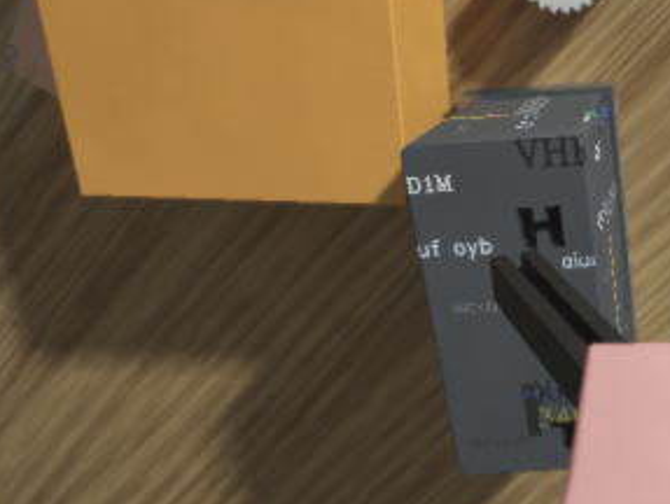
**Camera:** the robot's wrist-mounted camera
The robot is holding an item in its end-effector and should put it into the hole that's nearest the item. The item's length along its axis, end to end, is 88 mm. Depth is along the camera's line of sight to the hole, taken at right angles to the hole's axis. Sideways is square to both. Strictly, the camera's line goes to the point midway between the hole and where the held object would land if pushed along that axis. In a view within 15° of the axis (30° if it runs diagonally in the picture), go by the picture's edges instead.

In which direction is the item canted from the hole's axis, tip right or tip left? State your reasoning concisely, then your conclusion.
Tip at (515, 275)
30 mm back along its center line: (564, 332)
If it were straight, that would be at (484, 332)
The difference has a component of 70.7 px right
At about 5.57 px/mm, that's 70.7 / 5.57 = 12.7 mm
Its tail end leans asin(12.7 / 30) = 25° that way, so its tip points left
Answer: left

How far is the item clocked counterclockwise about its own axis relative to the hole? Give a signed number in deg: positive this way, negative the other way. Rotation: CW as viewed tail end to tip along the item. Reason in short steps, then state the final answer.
Across its tip, its midline runs from (491, 279) to (538, 270)
Matched to the hole, that would run from (492, 280) to (538, 269)
So it's rolled about 2° clockwise
Answer: -2

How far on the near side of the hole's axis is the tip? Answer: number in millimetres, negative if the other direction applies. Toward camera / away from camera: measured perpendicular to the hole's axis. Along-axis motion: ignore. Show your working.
Tip at (515, 275), hole at (540, 228)
Gap along the axis ≈ 25.1 mm
Pushed straight in, it lands at (534, 239)
Its miss has a component of 12.8 px to the far side
Scale that way ≈ 3.95 px/mm
Offset = 12.8 / 3.95 = 3.2 mm
Answer: -3.2

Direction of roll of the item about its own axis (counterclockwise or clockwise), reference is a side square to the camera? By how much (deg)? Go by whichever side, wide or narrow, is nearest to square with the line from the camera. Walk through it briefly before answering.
Across its tip, its midline runs from (491, 279) to (538, 270)
Square to the camera, that would run from (496, 290) to (533, 260)
So it's rolled about 32° clockwise
Answer: 32 deg clockwise
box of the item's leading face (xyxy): [490, 249, 539, 301]
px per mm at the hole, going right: 4.3
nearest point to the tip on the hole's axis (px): (522, 262)
